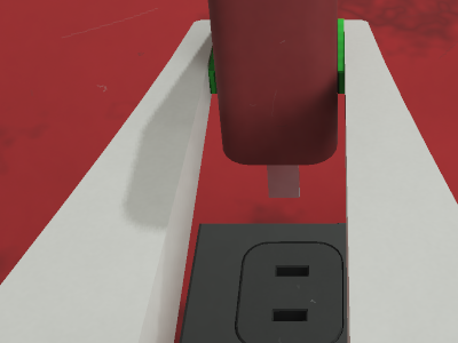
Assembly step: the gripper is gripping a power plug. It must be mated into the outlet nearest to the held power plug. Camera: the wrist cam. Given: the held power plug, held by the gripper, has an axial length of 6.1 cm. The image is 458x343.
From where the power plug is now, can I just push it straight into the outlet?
Yes. It's lined up and straight, so slide it straight in.
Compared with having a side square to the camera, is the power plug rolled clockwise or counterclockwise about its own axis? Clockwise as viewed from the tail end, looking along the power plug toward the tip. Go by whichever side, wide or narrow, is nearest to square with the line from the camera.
clockwise
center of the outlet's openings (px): [290, 292]
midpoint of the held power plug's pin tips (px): [285, 174]
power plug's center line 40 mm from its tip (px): [278, 18]
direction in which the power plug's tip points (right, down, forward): [0.00, 0.83, 0.56]
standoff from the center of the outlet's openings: 38.9 mm
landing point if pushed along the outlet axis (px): [291, 293]
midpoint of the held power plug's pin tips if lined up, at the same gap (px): [285, 173]
